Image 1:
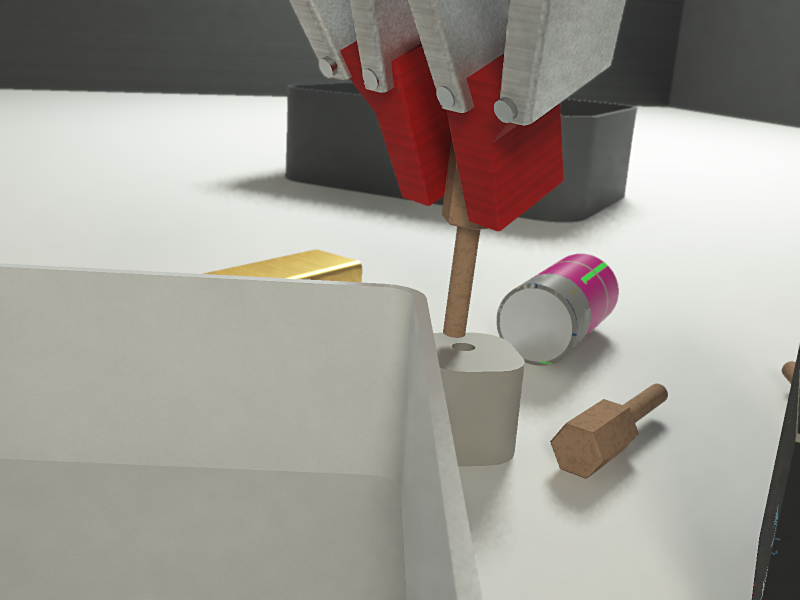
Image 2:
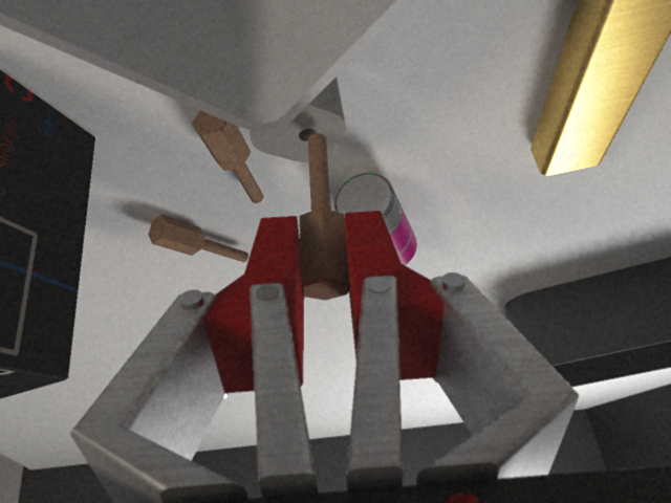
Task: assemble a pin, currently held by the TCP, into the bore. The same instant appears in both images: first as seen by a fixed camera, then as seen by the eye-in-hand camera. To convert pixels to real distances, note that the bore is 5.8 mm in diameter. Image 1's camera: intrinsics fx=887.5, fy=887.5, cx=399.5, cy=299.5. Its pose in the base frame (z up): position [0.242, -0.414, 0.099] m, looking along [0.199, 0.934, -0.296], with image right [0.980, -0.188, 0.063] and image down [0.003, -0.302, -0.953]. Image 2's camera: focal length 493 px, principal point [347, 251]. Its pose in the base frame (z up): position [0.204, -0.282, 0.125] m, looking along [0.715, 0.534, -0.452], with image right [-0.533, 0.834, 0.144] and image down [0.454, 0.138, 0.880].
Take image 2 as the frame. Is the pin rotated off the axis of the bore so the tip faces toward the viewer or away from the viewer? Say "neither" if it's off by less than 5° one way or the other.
neither
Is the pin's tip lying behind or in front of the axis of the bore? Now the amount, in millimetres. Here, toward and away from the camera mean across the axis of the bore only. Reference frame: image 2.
1.0 mm in front
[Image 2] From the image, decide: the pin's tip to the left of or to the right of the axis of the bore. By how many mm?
2.6 mm right
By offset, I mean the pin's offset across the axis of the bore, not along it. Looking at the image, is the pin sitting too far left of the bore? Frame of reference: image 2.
No
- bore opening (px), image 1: [463, 346]
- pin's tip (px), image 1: [454, 333]
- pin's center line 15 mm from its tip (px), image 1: [462, 275]
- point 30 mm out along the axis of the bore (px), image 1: [474, 227]
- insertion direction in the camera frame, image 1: [-0.06, 0.95, 0.30]
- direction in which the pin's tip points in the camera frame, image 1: [-0.11, 0.93, 0.35]
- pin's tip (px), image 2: [317, 139]
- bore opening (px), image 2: [308, 135]
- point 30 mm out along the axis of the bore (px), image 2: [319, 219]
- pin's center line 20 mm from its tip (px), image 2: [320, 195]
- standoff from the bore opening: 3.0 mm
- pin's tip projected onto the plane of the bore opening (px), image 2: [316, 131]
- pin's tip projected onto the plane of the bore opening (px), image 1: [453, 344]
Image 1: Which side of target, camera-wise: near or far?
Far.
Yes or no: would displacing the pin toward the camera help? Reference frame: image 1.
Yes
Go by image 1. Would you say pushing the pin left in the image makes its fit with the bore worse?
Yes
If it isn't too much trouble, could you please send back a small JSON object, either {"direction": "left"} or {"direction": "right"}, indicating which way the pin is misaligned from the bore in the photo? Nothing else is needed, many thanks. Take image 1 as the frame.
{"direction": "left"}
